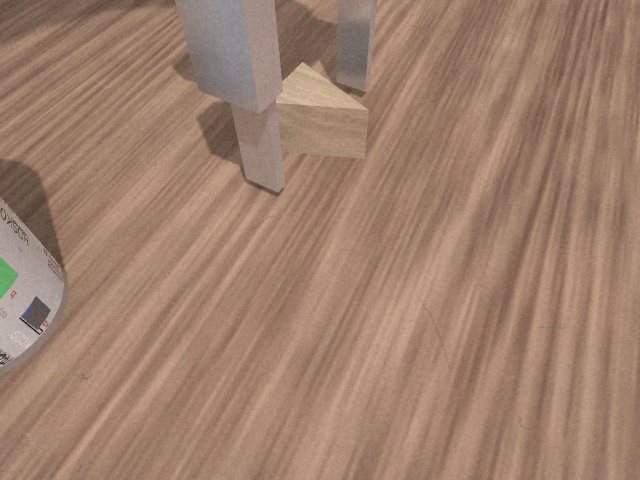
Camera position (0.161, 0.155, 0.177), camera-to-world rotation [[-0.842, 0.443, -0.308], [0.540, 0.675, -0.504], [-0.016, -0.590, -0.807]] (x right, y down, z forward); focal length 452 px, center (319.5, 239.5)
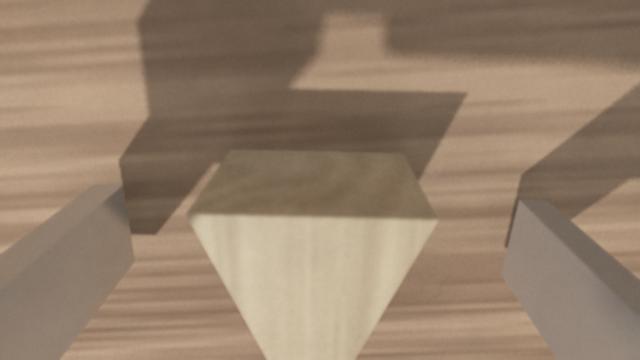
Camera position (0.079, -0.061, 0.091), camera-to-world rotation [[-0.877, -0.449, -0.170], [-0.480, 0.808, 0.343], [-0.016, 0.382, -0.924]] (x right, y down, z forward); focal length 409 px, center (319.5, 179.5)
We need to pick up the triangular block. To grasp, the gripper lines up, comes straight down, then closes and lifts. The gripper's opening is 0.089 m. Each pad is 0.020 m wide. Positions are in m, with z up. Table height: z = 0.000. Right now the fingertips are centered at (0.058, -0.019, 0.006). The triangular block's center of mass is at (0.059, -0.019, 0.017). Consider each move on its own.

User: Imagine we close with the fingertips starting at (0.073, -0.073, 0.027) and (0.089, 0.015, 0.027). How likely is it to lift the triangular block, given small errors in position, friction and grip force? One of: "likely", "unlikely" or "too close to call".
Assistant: too close to call

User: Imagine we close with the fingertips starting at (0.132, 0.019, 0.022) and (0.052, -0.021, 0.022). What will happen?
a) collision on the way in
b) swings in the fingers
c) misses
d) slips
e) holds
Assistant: a

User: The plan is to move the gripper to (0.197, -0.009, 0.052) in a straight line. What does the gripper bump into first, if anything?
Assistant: The triangular block

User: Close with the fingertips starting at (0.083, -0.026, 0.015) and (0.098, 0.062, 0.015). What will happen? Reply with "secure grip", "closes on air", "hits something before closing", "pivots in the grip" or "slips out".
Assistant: hits something before closing
